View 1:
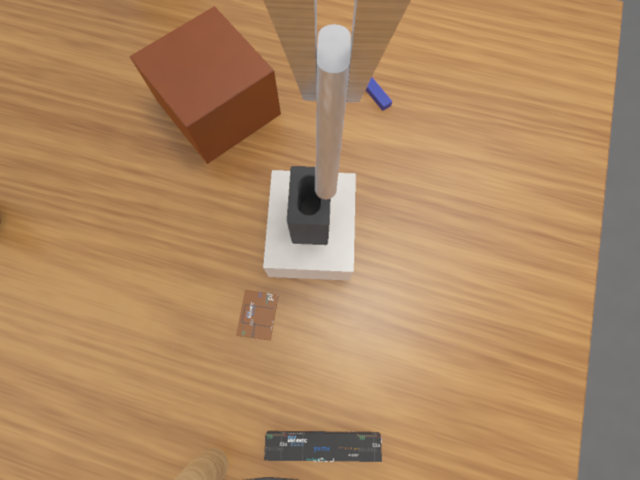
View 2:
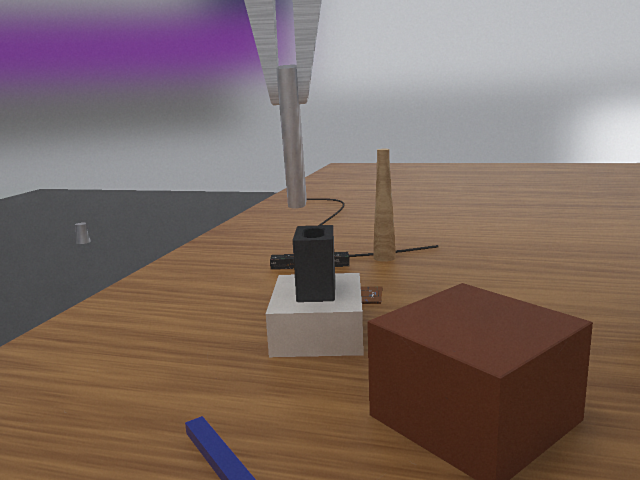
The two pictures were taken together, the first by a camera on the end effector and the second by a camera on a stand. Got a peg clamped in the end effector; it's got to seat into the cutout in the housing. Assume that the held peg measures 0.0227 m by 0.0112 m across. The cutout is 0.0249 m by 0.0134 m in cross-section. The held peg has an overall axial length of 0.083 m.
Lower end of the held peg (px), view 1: (326, 180)
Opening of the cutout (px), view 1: (309, 194)
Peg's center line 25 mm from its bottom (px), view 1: (328, 152)
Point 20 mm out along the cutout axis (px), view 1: (308, 179)
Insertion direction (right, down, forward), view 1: [0.00, 0.29, 0.96]
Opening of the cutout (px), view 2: (313, 232)
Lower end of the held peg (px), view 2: (297, 202)
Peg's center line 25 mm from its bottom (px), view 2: (294, 164)
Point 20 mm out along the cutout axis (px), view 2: (312, 202)
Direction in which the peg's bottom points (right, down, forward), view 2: [0.05, 0.92, 0.38]
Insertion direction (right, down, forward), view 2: [0.04, 0.96, 0.27]
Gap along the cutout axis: 20 mm
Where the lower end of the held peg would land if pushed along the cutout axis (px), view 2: (299, 232)
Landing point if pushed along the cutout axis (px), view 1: (326, 195)
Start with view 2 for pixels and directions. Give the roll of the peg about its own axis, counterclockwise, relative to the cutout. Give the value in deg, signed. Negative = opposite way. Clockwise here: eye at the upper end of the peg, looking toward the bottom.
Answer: 0
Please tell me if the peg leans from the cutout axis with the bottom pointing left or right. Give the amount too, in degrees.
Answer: 1° right
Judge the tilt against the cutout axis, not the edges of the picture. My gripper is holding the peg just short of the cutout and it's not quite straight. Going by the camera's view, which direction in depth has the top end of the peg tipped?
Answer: Toward the camera
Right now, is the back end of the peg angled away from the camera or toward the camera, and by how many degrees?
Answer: Toward the camera, 7 degrees
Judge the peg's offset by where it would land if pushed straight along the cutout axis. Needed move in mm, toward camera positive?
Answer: 1 mm
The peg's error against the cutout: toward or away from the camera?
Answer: Away
